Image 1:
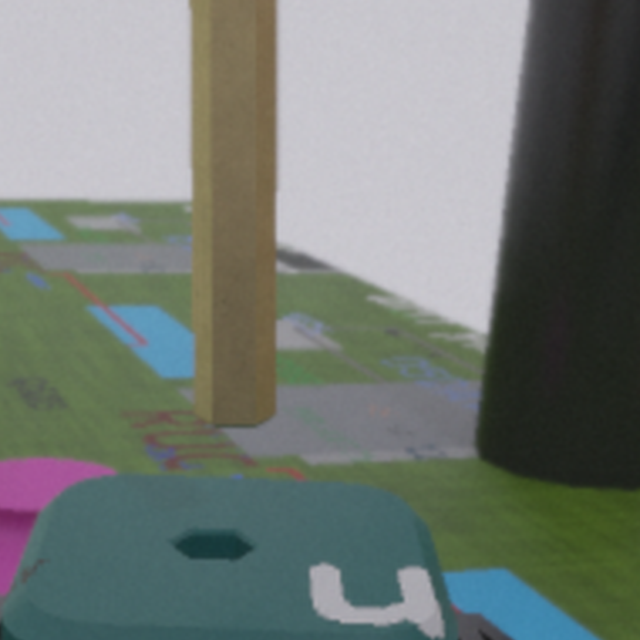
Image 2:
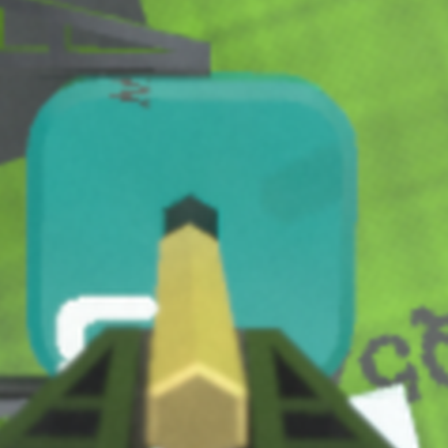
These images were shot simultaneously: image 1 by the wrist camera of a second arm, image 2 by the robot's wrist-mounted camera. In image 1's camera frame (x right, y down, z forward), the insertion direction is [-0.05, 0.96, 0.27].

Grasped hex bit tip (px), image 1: (234, 419)
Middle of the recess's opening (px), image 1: (213, 543)
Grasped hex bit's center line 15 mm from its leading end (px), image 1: (234, 232)
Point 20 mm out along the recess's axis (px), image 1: (223, 303)
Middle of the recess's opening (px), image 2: (190, 226)
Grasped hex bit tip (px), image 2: (188, 256)
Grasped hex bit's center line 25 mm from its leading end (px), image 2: (190, 295)
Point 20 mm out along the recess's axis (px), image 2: (190, 260)
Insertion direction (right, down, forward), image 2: [-0.04, -0.08, 1.00]
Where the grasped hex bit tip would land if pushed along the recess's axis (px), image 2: (188, 238)
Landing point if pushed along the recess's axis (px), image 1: (229, 545)
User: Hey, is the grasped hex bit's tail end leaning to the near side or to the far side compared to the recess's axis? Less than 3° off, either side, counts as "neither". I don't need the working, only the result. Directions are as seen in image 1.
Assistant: neither
